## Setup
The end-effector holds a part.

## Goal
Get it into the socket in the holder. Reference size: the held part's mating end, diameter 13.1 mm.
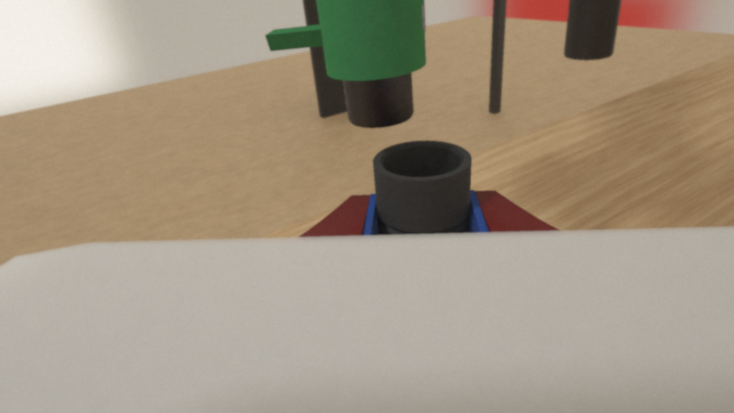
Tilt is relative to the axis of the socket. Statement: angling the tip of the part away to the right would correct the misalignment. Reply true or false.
false
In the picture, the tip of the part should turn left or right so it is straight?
left
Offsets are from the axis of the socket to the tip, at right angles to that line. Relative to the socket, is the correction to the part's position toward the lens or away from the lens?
Toward the lens
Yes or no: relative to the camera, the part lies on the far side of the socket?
Yes
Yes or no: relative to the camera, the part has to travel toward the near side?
Yes
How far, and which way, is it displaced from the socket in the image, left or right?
7.5 mm left
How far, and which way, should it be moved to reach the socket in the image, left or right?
7.5 mm right
